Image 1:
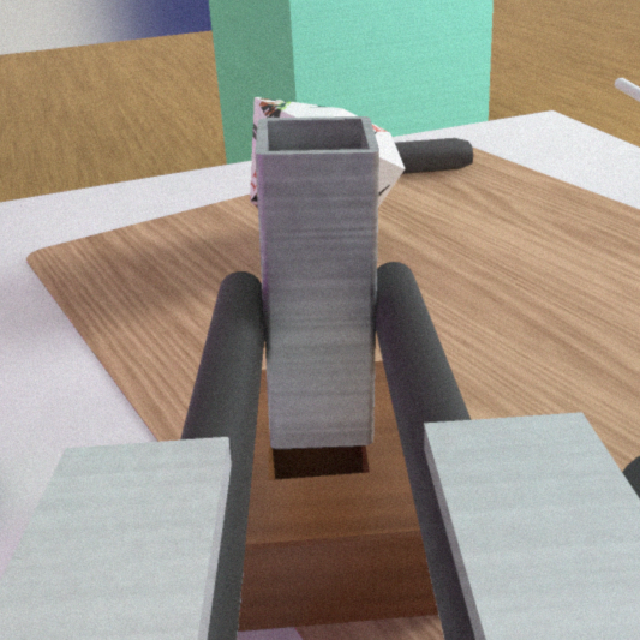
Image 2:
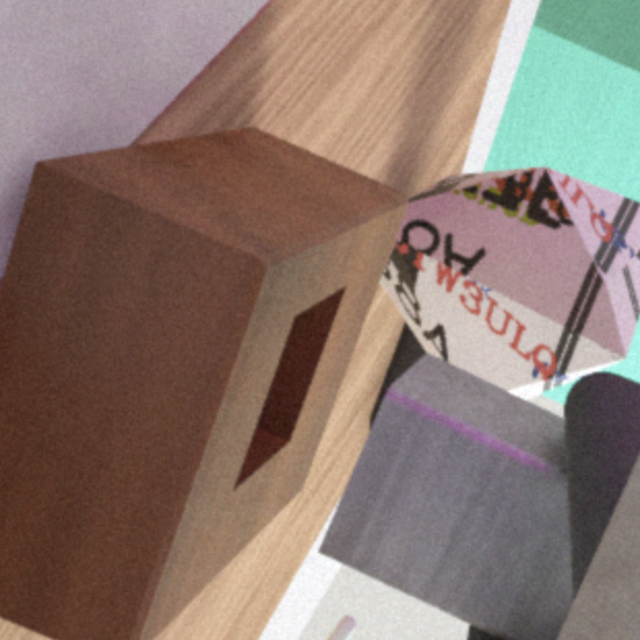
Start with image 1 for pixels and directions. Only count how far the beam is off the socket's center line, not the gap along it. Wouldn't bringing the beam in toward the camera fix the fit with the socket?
No
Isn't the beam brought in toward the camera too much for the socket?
Yes
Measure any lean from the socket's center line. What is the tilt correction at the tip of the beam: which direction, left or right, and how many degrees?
Right, 2°
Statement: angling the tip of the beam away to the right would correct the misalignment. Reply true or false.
true
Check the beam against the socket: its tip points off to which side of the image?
Left
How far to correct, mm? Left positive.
1 mm
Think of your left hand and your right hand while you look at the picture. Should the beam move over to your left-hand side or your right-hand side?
It should move over to the left-hand side.
